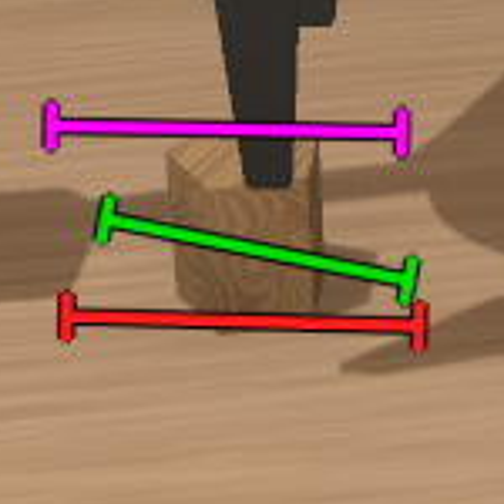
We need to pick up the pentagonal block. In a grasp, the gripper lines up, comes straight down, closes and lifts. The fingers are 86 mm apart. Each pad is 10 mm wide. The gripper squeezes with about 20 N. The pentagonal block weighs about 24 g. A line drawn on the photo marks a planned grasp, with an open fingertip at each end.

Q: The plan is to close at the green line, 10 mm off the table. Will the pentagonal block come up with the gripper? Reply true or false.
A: true
